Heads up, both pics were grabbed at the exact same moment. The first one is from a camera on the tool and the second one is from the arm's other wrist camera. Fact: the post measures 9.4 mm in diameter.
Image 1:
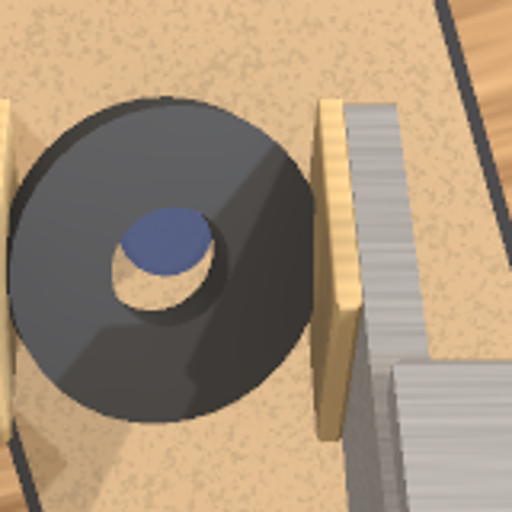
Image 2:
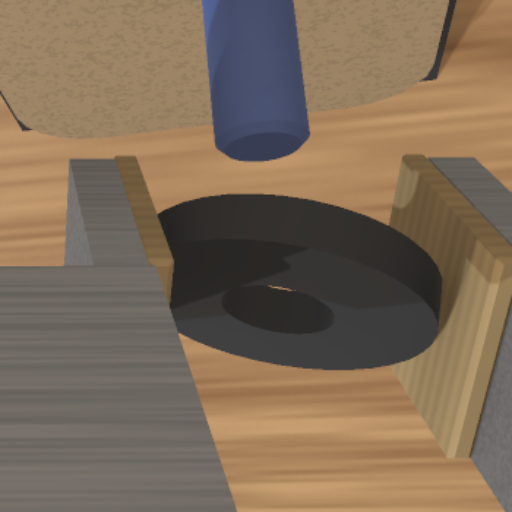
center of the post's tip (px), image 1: (165, 230)
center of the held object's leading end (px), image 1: (156, 252)
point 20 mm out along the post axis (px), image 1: (165, 267)
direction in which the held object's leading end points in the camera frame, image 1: [-0.28, -0.16, 0.95]
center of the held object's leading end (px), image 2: (284, 266)
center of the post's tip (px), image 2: (262, 147)
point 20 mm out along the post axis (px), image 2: (283, 339)
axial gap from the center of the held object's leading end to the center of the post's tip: 12.7 mm
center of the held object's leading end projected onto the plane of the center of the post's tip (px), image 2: (271, 147)
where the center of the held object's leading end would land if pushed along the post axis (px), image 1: (156, 230)

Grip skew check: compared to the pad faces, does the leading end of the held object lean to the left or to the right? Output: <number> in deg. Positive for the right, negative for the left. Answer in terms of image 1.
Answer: -16.2

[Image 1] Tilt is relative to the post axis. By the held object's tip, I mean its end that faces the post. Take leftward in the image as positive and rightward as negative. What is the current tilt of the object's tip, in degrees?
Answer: 16.2°

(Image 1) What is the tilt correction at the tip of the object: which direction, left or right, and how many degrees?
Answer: Right, 16.2°

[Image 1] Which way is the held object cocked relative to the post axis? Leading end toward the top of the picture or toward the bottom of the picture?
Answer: up

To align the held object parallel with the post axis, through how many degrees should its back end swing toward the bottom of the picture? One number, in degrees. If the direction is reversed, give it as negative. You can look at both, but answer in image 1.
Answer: -5.8

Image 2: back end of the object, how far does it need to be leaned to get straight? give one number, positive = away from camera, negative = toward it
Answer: +10.6°
